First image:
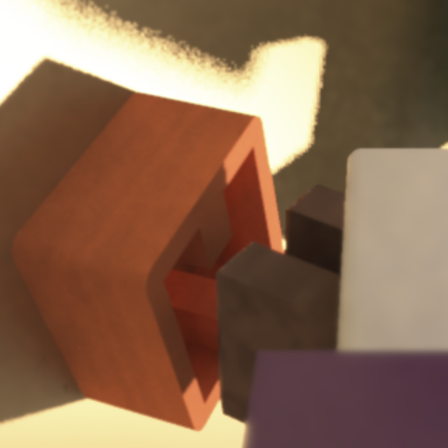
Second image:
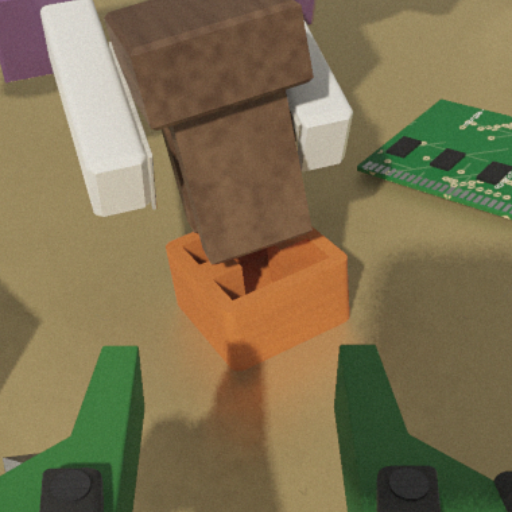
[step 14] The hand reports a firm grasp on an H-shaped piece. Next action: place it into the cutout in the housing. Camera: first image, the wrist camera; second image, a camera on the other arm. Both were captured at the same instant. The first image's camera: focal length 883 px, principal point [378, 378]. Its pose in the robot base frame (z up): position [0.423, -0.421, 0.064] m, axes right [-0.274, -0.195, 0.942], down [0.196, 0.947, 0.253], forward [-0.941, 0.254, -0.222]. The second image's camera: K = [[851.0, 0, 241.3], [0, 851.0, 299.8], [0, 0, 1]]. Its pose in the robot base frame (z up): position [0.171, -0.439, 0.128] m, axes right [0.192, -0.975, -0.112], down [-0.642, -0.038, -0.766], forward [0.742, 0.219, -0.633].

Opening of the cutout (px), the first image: [228, 278]
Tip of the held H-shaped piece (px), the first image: [262, 295]
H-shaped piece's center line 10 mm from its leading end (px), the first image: [331, 323]
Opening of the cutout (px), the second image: [253, 251]
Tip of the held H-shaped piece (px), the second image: [248, 229]
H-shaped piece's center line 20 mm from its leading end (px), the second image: [228, 146]
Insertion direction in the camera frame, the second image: [0.11, 0.77, 0.63]
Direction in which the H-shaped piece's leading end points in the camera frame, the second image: [0.21, 0.81, 0.55]
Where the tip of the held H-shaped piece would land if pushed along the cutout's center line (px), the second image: [250, 249]
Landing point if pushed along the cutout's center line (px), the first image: [224, 286]
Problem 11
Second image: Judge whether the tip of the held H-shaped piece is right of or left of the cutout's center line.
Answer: Left
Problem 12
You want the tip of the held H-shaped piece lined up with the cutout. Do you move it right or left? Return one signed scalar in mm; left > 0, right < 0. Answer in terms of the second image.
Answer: -0.6
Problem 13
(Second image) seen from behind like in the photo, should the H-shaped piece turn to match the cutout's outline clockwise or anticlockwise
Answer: anticlockwise
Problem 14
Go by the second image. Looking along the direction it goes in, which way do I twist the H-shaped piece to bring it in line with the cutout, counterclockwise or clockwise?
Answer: Twist it 12.0° counterclockwise.
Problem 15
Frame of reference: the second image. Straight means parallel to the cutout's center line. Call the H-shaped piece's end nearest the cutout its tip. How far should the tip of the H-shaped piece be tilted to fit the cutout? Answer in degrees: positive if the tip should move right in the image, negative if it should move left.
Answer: -5.3°
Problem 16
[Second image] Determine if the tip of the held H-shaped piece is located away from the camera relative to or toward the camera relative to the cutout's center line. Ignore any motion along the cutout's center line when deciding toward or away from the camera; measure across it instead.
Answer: Away
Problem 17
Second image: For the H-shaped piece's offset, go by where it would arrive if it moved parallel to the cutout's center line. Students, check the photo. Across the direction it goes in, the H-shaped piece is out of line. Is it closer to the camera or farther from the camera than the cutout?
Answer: Farther
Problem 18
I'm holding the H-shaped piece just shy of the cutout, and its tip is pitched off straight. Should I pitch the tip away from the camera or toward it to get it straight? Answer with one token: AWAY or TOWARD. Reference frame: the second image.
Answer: AWAY
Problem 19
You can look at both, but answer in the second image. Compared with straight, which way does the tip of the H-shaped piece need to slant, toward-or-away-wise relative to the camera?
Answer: Away from the camera
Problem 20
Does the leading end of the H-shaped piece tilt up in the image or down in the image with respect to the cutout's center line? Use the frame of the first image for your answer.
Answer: Up
